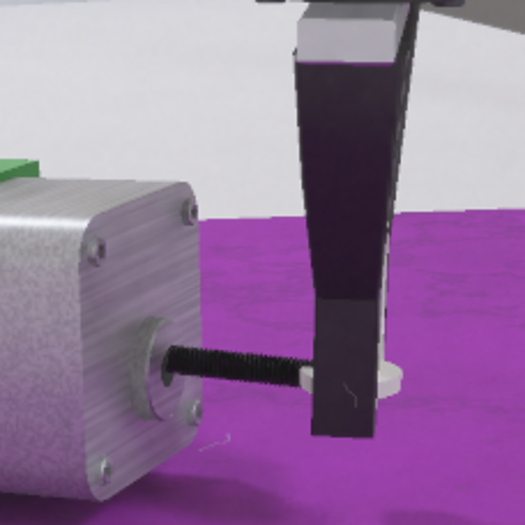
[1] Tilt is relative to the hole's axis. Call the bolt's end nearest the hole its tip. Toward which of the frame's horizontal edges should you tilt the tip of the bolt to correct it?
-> Toward the bottom edge
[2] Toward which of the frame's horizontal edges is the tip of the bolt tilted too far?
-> Toward the top edge
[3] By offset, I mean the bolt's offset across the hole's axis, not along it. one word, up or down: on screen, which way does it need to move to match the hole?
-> down
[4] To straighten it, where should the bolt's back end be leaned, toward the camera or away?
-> It should be leaned toward the camera.
